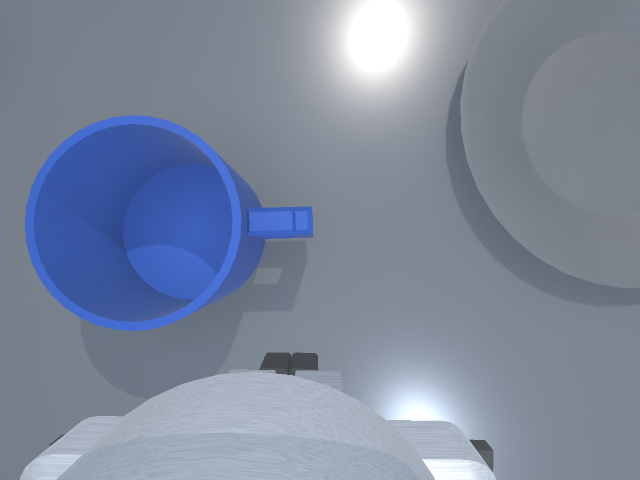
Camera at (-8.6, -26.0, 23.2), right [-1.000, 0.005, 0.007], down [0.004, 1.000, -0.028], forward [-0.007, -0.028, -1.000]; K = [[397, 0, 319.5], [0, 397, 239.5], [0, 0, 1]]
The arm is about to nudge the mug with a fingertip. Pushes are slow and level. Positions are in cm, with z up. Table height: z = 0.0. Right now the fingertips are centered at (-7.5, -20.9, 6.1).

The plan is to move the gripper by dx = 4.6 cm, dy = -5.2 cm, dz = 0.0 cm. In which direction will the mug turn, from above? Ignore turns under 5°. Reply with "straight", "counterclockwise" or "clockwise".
straight

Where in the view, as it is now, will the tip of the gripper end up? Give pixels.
(183, 249)
